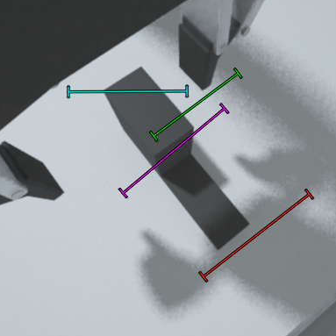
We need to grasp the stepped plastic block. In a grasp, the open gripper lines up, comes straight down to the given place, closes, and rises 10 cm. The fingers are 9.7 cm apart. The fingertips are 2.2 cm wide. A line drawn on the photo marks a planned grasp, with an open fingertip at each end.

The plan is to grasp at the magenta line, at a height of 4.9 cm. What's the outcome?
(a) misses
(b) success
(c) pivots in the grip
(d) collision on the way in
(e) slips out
b
